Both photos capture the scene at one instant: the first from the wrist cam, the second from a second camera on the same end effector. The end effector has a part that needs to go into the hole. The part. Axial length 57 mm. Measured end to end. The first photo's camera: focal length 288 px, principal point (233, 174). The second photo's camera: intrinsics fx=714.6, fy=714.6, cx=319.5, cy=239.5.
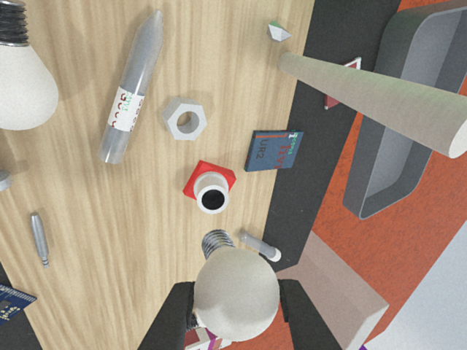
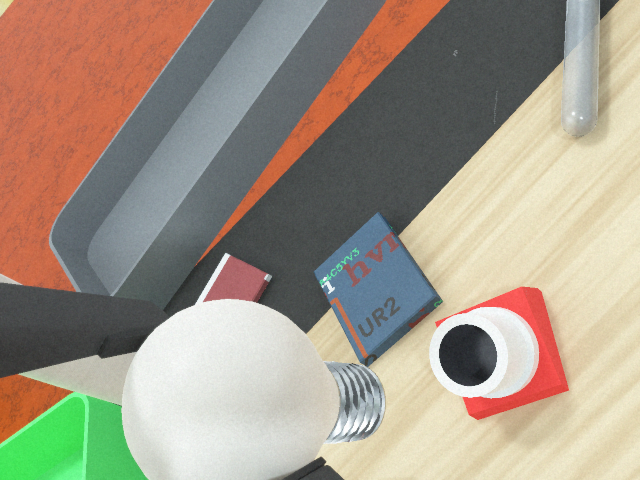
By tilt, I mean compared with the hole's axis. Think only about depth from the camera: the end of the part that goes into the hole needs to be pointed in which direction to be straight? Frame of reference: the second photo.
Away from the camera
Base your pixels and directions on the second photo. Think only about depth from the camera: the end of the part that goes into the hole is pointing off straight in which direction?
Toward the camera
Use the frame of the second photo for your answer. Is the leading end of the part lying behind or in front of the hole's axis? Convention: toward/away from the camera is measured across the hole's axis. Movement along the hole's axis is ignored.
behind
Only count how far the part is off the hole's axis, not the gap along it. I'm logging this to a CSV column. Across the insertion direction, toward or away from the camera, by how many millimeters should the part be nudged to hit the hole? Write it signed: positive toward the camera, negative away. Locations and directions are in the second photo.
2.4
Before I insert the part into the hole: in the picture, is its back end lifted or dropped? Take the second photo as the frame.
Lifted
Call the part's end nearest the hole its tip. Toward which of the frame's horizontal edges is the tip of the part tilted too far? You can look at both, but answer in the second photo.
Toward the bottom edge
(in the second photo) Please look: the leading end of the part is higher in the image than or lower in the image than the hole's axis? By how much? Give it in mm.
lower, 6.8 mm
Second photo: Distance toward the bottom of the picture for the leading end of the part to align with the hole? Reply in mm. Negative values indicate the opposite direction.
-6.8
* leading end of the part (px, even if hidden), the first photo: (215, 241)
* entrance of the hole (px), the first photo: (213, 199)
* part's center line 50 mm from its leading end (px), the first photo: (245, 313)
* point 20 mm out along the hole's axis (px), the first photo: (215, 212)
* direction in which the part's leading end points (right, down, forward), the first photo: [-0.29, -0.37, 0.88]
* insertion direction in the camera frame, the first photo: [-0.15, -0.37, 0.91]
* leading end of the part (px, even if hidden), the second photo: (356, 401)
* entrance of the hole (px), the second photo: (467, 355)
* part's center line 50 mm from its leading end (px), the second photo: (177, 402)
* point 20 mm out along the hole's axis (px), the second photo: (439, 358)
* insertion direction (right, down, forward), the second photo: [0.55, 0.08, 0.83]
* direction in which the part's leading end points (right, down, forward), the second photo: [0.63, 0.17, 0.75]
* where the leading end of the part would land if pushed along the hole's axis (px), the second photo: (464, 379)
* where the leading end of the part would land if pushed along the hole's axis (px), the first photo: (208, 192)
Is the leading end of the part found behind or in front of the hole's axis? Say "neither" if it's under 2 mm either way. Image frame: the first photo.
in front
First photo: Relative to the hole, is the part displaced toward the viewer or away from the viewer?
Toward the viewer
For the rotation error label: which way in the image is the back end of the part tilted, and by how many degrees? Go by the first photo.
Right, 8°
